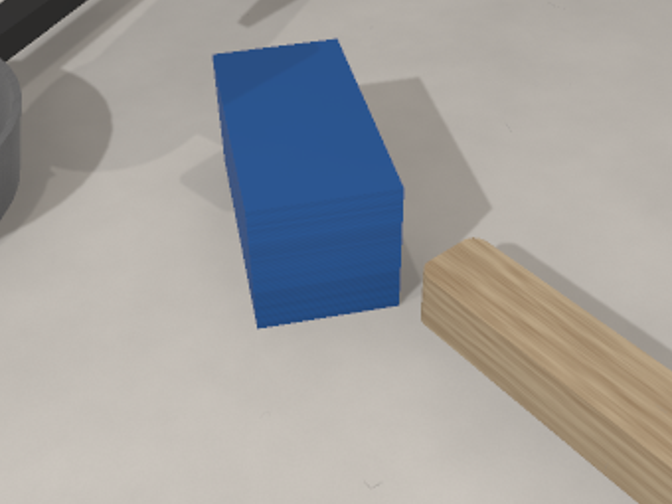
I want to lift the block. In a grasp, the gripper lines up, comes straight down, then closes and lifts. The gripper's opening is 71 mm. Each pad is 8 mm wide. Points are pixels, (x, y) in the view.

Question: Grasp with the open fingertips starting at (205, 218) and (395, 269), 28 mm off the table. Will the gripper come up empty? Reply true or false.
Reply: true
